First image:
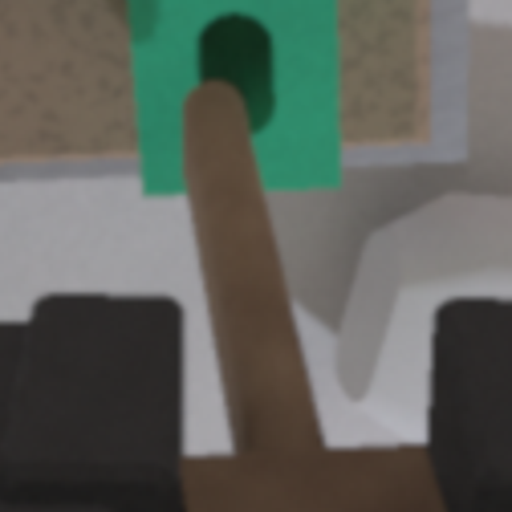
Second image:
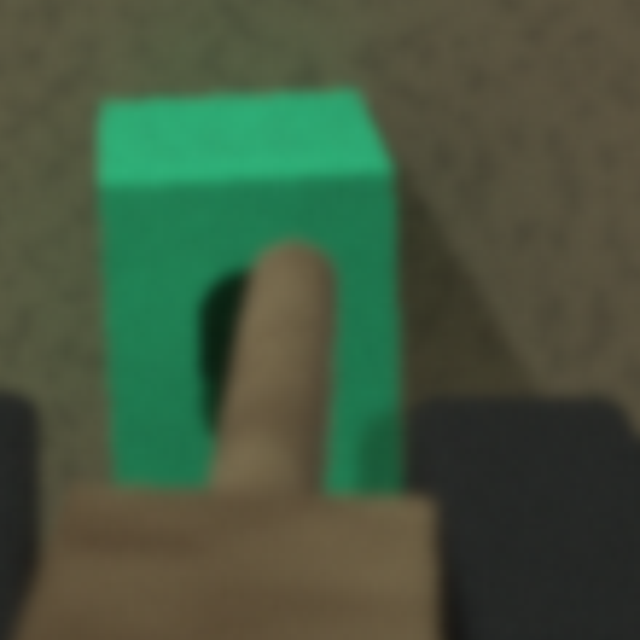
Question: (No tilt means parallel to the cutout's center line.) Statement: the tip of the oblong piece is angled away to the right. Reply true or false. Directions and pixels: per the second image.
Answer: true

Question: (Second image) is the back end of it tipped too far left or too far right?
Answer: left

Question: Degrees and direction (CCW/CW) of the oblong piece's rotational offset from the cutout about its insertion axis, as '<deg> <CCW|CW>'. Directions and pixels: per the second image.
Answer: 3 CW

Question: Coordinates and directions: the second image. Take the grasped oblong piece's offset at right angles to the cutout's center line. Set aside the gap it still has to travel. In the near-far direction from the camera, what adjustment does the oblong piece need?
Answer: Move it farther from the camera.

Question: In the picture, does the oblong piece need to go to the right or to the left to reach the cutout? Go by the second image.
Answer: It needs to go to the left.

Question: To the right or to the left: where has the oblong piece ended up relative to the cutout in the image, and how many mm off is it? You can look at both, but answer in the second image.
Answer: To the right, 2 mm

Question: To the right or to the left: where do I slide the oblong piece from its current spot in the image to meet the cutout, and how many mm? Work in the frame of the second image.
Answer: To the left, 2 mm
